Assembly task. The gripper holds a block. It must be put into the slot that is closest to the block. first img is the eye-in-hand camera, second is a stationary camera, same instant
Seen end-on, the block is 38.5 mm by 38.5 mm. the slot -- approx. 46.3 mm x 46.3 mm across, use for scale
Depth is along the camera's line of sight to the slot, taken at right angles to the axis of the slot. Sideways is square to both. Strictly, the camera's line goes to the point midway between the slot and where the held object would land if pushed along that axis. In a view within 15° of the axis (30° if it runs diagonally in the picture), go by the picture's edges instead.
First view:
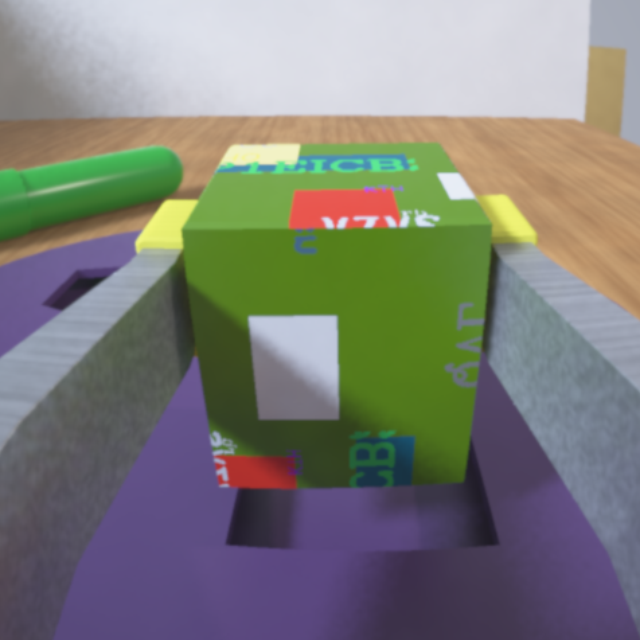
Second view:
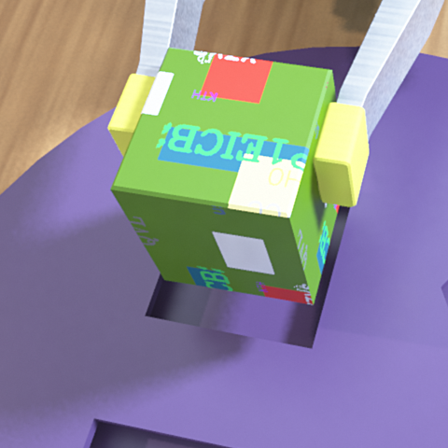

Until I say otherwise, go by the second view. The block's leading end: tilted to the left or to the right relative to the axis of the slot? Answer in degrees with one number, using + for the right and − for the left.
-3

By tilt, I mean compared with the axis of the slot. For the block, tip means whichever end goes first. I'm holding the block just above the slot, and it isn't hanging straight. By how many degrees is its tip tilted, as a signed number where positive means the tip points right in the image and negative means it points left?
-3°

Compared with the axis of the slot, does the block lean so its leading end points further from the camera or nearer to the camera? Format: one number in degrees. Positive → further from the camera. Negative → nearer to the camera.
-2

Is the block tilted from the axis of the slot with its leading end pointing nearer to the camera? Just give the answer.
Yes

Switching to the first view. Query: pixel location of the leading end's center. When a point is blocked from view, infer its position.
(340, 415)

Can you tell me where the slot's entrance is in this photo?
(361, 464)

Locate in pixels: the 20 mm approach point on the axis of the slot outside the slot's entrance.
(363, 382)

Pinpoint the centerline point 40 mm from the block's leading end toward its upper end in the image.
(336, 211)

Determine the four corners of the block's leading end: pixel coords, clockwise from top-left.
(250, 359), (428, 356), (458, 482), (224, 486)

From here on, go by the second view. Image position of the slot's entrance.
(252, 252)

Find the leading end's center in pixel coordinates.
(259, 226)

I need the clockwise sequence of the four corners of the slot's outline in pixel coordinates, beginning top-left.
(198, 166), (354, 193), (312, 348), (144, 316)

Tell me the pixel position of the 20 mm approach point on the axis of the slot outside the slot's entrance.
(236, 221)

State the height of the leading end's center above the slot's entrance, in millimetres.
14 mm

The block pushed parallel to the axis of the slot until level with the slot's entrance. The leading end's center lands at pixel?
(269, 248)

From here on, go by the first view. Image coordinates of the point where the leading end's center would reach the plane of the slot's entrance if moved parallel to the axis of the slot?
(339, 471)

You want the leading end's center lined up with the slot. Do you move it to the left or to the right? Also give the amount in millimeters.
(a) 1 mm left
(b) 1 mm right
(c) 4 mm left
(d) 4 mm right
d

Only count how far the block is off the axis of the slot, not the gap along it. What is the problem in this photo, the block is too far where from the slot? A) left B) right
A
